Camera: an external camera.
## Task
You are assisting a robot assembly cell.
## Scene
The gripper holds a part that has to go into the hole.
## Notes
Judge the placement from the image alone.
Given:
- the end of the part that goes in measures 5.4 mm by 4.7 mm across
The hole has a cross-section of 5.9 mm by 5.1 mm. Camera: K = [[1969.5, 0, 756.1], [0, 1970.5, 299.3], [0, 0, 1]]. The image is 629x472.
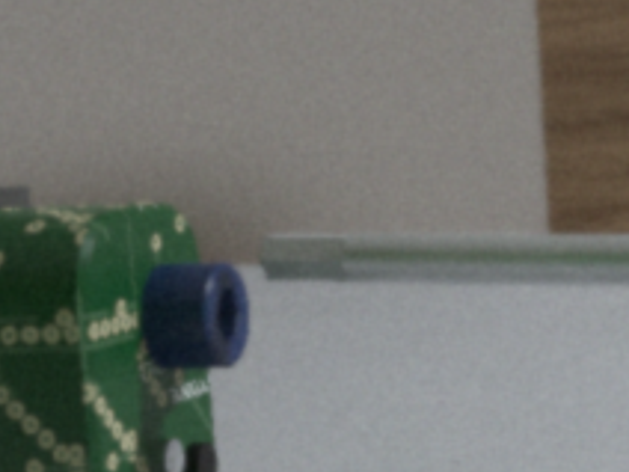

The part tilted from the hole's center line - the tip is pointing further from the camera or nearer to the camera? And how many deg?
further, 6 degrees

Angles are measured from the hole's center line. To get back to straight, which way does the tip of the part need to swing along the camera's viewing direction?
Toward the camera

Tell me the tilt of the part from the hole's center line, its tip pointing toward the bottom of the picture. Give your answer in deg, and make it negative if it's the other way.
-2

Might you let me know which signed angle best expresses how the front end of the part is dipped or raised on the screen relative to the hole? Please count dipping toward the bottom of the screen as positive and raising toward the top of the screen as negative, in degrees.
-2°

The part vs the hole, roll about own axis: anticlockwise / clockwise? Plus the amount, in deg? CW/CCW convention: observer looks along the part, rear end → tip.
Can't tell exactly from this view: probably between 4 degrees clockwise and 24 degrees anticlockwise. A closer look or another angle would help.
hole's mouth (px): [229, 315]
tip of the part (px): [269, 257]
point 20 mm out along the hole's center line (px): [406, 310]
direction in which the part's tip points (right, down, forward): [-0.97, -0.01, 0.25]
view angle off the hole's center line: 66 degrees
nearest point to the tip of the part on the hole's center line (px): [271, 313]
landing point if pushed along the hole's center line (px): [227, 258]
